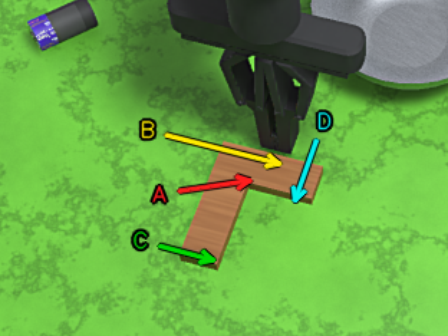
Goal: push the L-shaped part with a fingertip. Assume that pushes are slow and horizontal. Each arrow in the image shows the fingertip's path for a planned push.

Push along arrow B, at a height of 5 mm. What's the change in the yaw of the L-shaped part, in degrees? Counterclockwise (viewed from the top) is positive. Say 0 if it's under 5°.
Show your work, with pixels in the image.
The push goes from [166, 135] to [278, 163].
In the image, it goes mostly right.
The center of mass is at [242, 195].
The push's line passes above the center of mass.
Pushing right, above the center of mass, turns it clockwise.
Answer: -45
